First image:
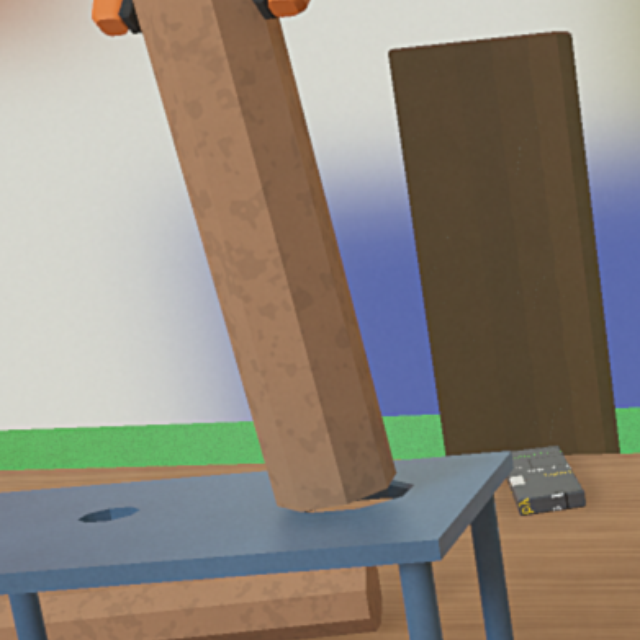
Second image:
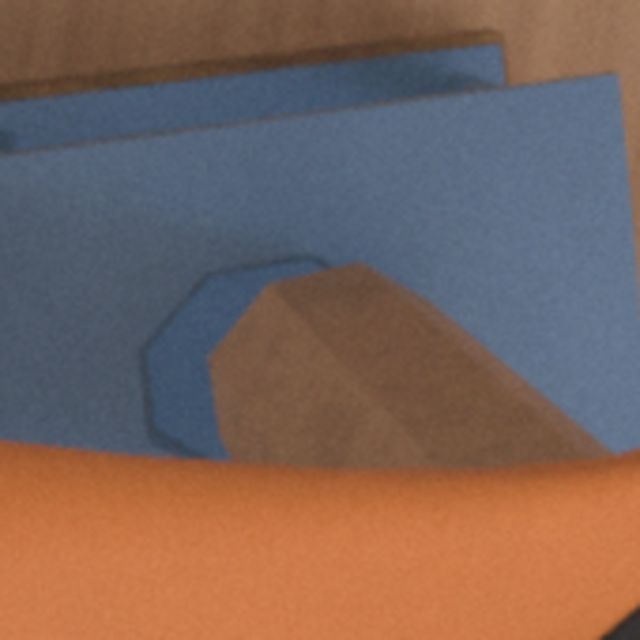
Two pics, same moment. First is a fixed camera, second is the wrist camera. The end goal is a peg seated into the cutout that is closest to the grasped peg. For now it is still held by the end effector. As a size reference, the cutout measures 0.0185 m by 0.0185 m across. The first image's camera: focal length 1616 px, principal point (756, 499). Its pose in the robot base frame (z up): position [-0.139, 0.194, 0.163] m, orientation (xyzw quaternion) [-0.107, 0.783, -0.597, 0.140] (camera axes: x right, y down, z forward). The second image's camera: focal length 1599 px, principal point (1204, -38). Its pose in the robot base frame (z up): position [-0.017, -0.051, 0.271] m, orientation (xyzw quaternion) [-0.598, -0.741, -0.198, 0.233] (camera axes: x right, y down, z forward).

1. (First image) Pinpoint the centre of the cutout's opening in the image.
(349, 495)

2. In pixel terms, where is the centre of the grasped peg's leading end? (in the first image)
(337, 489)

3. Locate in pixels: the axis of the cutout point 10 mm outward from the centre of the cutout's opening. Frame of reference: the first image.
(340, 437)

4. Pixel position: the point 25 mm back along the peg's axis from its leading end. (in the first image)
(298, 343)

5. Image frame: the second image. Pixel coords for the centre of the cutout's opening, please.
(272, 368)

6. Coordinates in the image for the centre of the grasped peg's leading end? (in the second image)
(328, 367)

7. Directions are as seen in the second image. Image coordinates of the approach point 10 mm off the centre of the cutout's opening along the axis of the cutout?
(285, 394)

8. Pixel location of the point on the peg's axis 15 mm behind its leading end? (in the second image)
(371, 415)

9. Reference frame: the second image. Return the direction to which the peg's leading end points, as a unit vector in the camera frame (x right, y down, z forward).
[-0.65, -0.08, 0.75]

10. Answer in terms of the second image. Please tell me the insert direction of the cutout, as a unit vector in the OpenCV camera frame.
[-0.58, -0.01, 0.81]

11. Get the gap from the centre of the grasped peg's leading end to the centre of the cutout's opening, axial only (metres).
0.0021

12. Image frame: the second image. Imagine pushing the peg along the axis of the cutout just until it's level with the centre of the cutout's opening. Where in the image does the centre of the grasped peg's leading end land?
(325, 362)

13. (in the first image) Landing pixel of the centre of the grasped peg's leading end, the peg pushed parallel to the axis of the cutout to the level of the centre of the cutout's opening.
(339, 502)

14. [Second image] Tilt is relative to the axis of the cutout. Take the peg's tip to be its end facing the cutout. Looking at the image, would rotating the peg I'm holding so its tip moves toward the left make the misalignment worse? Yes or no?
Yes

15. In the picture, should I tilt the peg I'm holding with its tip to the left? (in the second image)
No

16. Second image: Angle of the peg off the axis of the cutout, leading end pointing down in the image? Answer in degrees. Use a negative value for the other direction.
-3.8

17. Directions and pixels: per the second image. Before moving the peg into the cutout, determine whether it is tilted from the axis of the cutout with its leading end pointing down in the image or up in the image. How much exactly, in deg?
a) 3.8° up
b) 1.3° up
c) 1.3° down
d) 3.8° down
a

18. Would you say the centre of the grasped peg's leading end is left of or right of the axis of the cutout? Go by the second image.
Right

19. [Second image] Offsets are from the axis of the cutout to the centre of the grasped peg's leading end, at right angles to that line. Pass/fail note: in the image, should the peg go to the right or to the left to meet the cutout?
To the left

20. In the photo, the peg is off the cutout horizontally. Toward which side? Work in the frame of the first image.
The left side

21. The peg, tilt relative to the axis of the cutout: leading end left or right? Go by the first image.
Right

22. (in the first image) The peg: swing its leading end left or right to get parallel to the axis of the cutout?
Left
